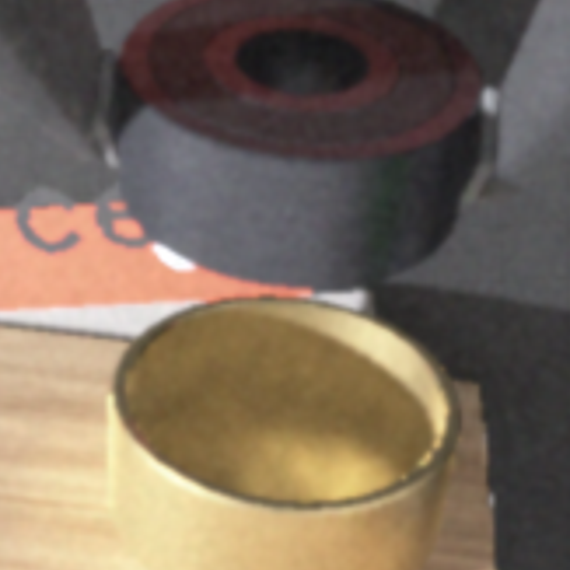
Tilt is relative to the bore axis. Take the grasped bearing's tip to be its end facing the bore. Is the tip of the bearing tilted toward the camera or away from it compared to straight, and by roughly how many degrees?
Away from the camera, 5°

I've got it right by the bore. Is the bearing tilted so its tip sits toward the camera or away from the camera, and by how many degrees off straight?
Tip away from the camera, 5°

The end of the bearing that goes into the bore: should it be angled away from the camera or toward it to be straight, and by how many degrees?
Toward the camera, 5°

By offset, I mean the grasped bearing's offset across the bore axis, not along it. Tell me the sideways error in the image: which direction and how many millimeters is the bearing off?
Left, 2 mm

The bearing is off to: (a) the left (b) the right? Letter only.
a

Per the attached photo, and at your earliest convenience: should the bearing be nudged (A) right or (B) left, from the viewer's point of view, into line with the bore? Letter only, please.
A
